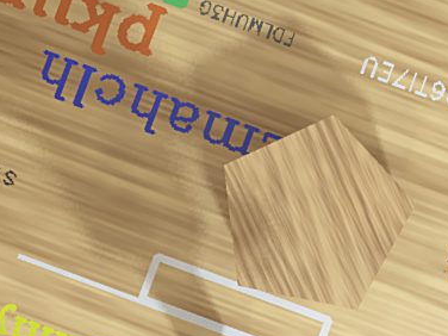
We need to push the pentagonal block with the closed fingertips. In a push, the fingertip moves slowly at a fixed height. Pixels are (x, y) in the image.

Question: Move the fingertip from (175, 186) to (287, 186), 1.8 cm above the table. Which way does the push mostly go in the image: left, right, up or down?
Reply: right

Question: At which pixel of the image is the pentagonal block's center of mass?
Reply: (312, 212)

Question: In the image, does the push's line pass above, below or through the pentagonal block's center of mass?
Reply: Above it

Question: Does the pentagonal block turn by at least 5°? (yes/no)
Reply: yes
